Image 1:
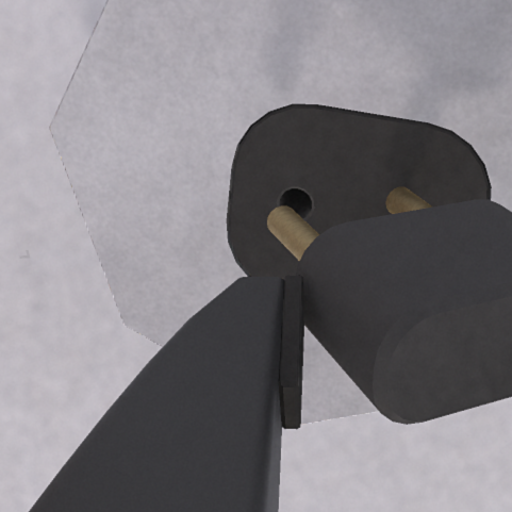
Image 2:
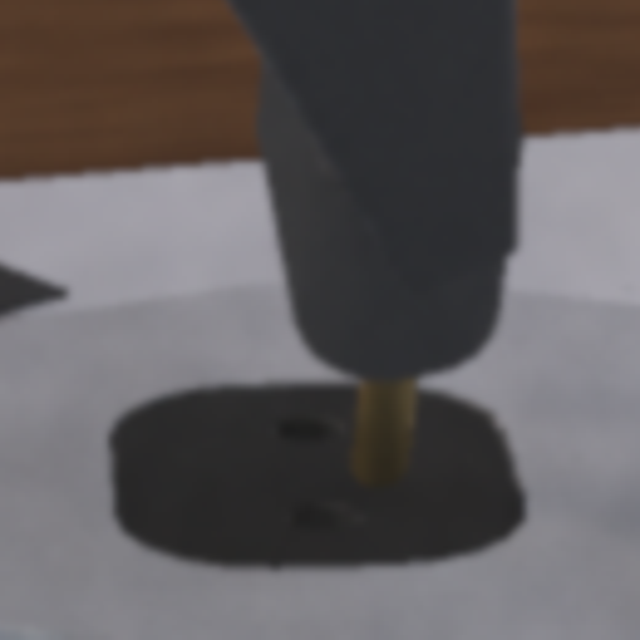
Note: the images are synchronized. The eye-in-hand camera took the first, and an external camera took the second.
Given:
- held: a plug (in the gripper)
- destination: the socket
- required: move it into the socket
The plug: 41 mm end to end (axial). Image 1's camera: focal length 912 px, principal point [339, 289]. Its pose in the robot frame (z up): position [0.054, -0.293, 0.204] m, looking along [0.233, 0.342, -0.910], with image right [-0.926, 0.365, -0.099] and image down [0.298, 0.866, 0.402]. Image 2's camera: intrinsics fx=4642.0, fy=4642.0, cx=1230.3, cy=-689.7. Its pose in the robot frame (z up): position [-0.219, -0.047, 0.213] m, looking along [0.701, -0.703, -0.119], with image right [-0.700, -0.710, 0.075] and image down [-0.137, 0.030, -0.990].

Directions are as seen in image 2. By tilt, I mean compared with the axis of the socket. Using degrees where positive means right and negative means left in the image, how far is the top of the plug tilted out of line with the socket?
2°
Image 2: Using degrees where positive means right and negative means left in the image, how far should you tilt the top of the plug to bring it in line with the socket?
-2°
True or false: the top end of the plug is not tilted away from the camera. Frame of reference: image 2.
True
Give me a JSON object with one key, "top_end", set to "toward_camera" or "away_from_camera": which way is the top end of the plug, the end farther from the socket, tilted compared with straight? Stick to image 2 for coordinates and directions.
{"top_end": "toward_camera"}
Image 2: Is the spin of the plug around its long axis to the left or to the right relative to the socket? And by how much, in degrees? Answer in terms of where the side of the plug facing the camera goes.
7° right
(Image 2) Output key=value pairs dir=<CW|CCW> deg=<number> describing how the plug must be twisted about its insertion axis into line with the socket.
dir=CW deg=7
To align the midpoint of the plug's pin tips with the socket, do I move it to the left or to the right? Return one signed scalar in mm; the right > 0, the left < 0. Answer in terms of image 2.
-3.0
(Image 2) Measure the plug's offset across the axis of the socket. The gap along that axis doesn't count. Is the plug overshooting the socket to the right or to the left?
right
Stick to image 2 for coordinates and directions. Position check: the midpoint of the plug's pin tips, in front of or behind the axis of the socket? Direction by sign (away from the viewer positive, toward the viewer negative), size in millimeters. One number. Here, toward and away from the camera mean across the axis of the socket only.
2.5
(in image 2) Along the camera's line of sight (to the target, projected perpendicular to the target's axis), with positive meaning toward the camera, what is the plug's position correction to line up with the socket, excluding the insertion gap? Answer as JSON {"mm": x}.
{"mm": 2.5}
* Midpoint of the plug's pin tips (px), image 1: [340, 208]
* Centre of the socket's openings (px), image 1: [355, 215]
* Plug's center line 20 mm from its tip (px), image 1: [409, 267]
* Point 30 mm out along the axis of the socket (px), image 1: [335, 294]
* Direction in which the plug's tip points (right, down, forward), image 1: [-0.44, -0.45, 0.78]
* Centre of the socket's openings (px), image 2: [316, 470]
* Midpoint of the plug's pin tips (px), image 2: [359, 372]
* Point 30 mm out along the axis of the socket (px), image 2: [335, 108]
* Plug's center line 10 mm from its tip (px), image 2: [367, 294]
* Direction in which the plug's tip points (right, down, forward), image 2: [-0.18, 0.76, 0.62]
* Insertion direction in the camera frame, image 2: [-0.08, 0.99, 0.12]
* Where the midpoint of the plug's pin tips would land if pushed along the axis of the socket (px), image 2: [354, 459]
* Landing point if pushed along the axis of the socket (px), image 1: [344, 193]
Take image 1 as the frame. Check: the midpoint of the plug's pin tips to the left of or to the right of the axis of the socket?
Left
